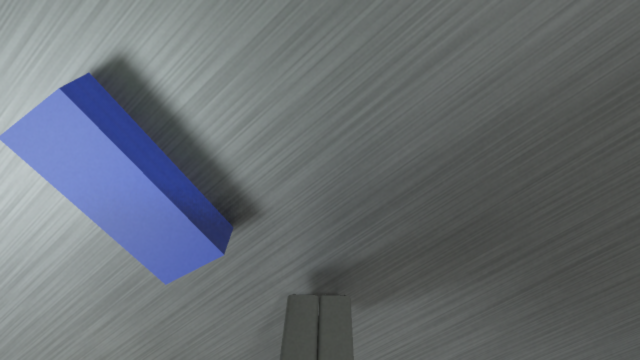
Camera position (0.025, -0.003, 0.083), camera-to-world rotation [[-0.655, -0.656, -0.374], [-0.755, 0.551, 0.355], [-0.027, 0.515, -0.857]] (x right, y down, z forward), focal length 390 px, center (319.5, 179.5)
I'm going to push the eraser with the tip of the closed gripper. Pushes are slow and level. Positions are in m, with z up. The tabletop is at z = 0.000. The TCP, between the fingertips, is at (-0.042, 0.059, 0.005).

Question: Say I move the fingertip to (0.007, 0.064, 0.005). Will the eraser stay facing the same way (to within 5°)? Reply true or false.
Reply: true
